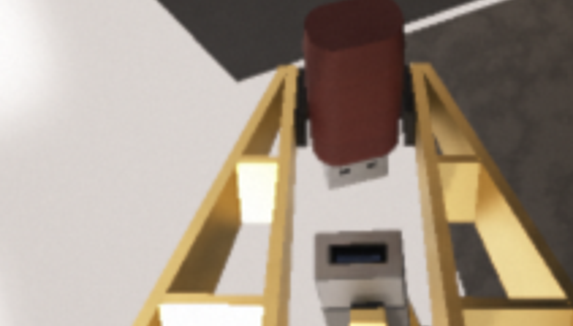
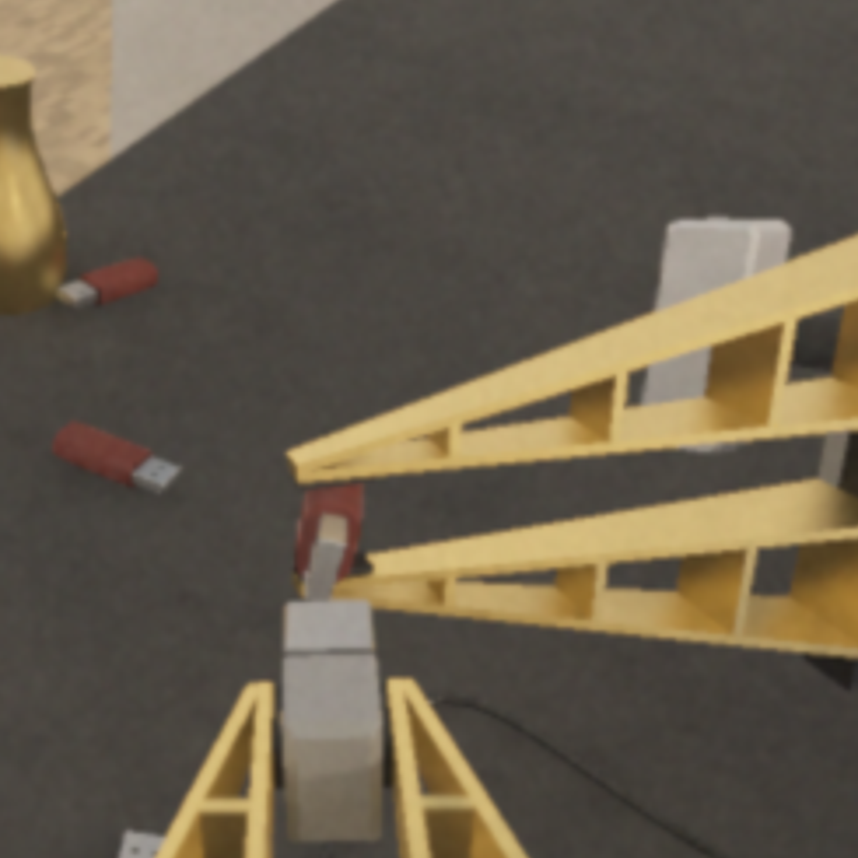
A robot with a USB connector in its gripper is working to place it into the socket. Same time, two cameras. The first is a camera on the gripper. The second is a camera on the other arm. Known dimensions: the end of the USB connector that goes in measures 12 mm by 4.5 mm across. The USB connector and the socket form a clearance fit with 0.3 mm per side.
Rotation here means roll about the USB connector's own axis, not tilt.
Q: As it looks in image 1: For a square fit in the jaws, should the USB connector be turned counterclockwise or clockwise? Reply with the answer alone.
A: clockwise
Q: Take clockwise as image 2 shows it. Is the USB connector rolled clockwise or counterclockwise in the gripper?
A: clockwise
